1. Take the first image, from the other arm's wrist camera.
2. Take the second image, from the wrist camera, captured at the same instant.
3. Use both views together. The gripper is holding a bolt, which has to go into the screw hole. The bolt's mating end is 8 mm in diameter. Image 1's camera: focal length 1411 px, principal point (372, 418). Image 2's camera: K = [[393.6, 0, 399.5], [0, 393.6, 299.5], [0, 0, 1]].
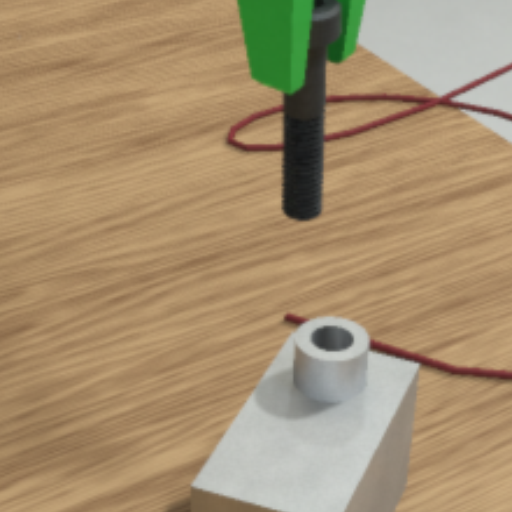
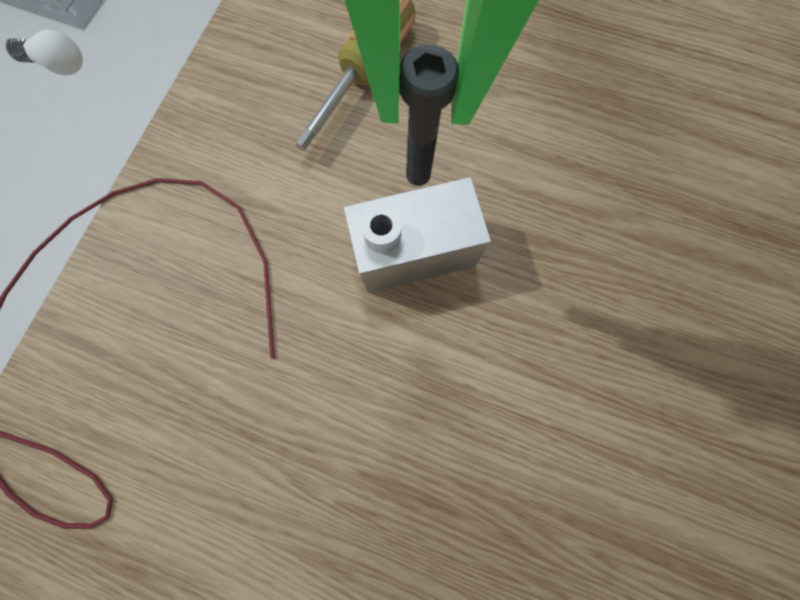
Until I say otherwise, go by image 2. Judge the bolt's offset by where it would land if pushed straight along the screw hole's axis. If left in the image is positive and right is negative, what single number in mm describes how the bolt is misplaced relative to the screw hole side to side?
-14 mm
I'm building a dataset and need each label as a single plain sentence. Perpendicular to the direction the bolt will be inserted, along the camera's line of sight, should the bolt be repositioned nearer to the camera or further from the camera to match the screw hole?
It should be repositioned further from the camera.
